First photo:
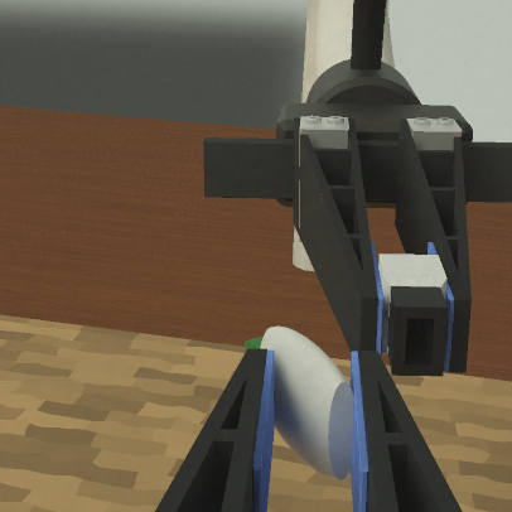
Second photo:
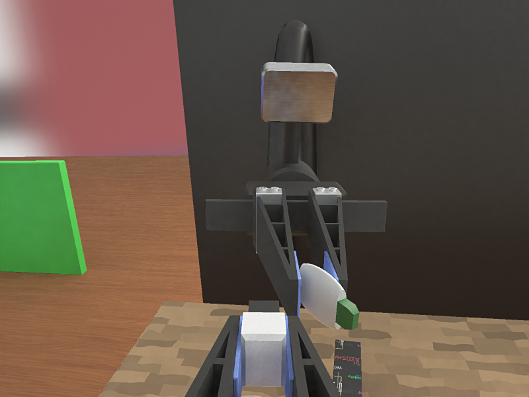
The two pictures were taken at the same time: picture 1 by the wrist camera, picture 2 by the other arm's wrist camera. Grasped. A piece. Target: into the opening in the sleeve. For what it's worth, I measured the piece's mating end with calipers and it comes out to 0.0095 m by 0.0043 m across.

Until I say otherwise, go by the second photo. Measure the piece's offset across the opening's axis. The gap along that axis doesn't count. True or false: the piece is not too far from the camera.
False
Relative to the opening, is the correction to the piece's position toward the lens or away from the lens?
Toward the lens
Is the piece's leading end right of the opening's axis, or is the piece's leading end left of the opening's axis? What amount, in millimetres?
Right, 33 mm
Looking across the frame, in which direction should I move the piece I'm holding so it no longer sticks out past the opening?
To the left.
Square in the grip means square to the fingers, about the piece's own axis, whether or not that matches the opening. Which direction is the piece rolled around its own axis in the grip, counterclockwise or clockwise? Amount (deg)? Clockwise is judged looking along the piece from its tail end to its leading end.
Counterclockwise, 2°
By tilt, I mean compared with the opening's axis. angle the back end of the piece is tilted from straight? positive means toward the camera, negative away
+13°
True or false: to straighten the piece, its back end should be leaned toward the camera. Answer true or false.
false
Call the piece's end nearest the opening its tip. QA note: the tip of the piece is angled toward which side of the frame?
Right
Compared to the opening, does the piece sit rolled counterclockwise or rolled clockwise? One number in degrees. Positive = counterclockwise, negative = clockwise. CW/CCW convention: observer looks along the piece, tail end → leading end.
0
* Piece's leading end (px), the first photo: (251, 354)
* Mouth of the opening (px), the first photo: (419, 341)
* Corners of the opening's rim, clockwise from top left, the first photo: (407, 318), (434, 318), (431, 365), (404, 364)
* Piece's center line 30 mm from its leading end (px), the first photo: (334, 424)
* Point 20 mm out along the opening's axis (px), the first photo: (434, 400)
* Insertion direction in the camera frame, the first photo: [0.01, -0.26, 0.97]
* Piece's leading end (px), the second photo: (355, 321)
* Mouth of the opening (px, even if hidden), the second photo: (263, 320)
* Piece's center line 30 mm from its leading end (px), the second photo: (305, 284)
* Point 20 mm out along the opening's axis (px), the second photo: (264, 293)
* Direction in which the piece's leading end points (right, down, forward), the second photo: [0.54, 0.28, -0.79]
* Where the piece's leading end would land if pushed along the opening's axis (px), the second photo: (357, 325)
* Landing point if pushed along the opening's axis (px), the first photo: (253, 346)
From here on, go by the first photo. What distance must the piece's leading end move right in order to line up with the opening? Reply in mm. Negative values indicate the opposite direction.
34
